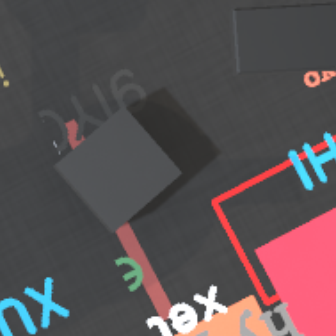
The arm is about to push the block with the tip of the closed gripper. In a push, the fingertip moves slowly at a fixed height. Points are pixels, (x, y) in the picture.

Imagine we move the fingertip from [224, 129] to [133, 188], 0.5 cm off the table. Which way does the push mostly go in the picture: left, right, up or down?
left

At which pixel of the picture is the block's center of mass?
[116, 170]

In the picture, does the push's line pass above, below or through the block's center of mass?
Below it

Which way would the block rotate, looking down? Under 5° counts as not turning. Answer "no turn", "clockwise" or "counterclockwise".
clockwise
